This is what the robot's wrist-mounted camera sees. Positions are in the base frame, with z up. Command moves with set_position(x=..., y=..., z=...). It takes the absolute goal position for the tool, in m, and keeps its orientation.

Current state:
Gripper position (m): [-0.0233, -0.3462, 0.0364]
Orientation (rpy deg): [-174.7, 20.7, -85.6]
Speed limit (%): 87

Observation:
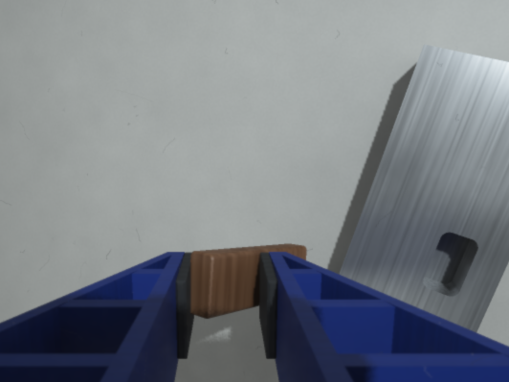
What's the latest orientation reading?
[-174.7, 20.7, -85.6]
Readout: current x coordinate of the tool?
-0.0233 m
